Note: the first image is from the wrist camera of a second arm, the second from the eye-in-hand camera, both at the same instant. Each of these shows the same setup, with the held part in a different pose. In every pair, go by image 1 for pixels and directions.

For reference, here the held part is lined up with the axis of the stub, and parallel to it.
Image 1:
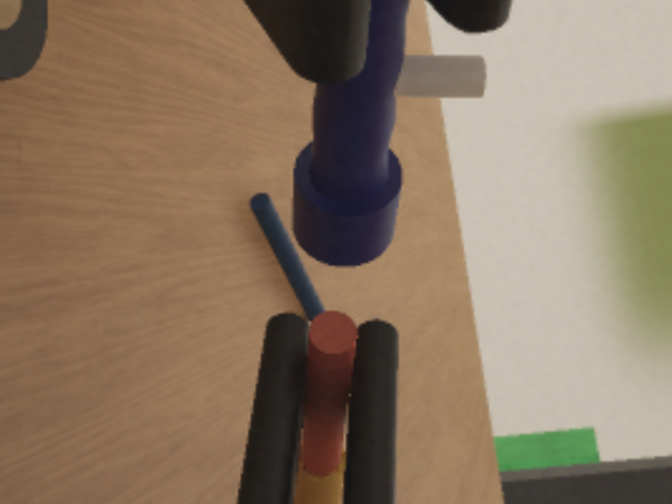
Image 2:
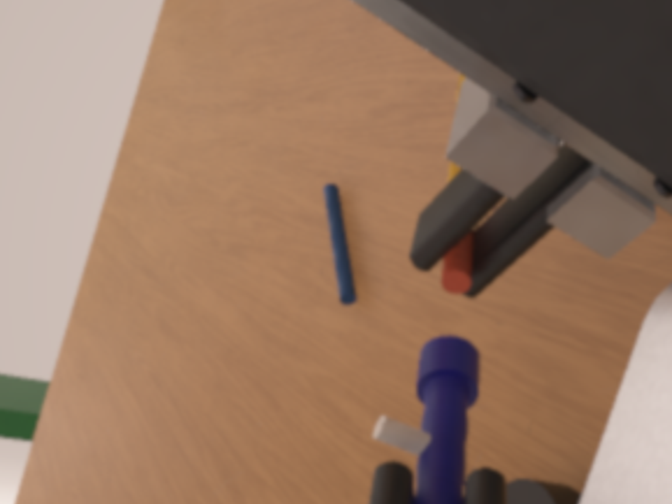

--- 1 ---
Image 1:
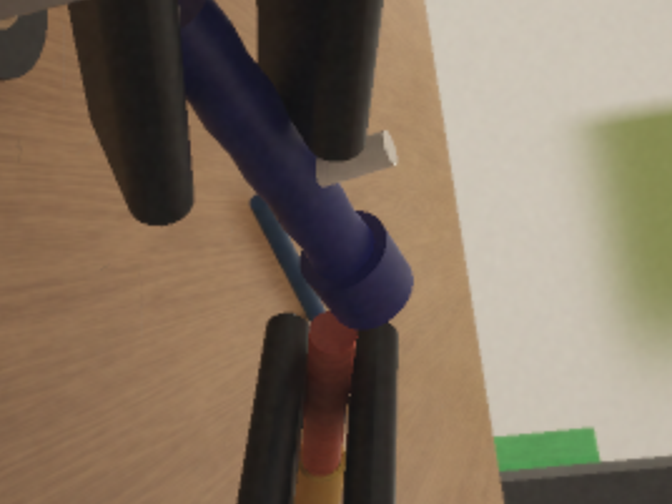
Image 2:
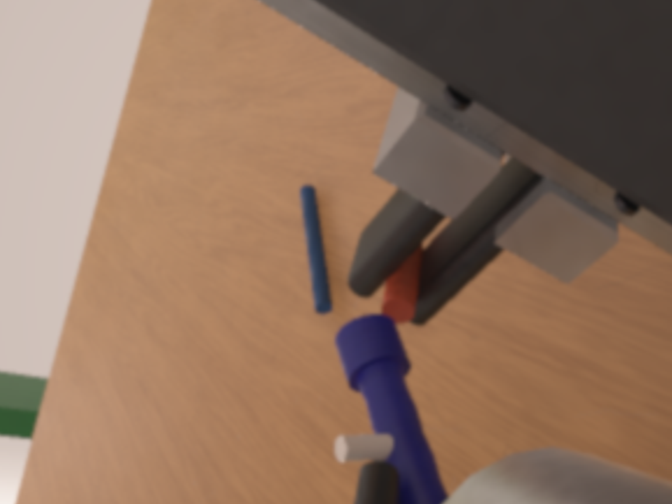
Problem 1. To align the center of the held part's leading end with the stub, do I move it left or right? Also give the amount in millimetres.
left, 4.5 mm
